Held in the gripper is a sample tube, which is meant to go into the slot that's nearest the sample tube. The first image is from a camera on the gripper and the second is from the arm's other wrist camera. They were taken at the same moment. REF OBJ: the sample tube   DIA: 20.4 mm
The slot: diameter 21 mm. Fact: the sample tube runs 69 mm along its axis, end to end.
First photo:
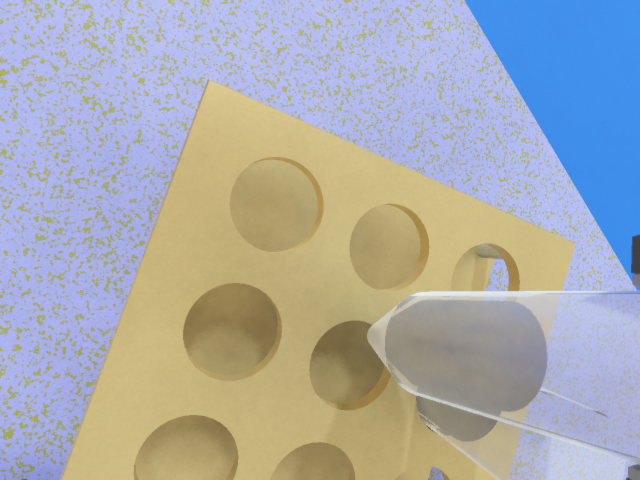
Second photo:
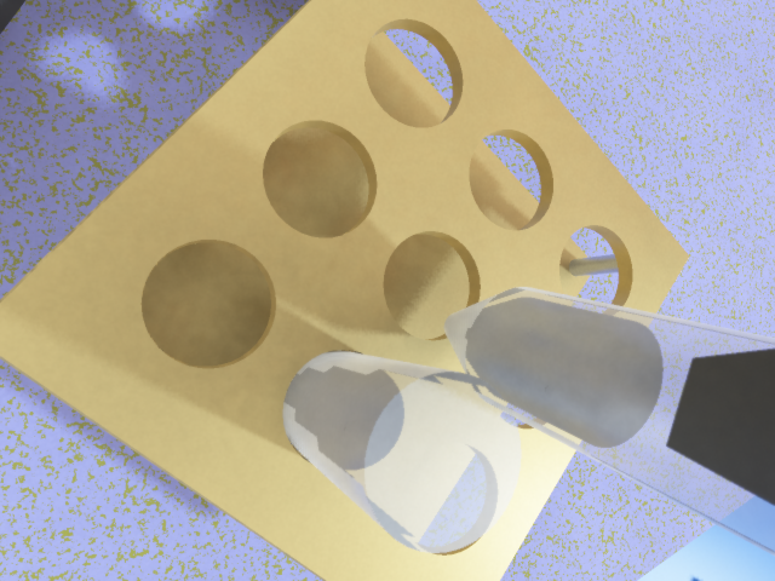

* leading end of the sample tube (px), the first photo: (376, 335)
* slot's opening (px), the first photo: (352, 365)
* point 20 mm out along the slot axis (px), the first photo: (391, 394)
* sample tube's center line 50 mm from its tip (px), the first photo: (576, 365)
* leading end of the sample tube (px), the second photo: (455, 325)
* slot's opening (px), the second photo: (433, 285)
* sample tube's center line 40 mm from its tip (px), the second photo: (626, 387)
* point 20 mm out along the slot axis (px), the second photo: (493, 279)
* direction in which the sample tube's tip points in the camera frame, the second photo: [-0.45, -0.14, 0.88]
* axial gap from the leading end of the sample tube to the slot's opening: 1 mm
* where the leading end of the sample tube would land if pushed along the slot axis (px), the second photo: (453, 325)
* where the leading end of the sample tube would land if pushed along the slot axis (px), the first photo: (375, 335)
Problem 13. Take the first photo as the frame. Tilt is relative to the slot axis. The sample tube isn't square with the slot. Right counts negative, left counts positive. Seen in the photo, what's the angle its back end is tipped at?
-9°
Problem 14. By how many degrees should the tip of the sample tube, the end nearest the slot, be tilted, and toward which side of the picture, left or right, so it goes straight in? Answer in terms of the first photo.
9° to the right
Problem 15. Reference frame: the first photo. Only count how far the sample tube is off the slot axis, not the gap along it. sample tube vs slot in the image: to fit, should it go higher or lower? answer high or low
low
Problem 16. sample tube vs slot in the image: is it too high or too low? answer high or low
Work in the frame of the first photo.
high
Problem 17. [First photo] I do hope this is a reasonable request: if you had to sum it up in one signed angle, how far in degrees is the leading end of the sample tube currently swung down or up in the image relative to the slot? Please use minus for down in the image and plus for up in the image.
-7°
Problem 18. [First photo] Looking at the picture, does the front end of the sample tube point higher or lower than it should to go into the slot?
lower
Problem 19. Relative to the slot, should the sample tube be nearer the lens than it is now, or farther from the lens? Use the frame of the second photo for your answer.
Nearer
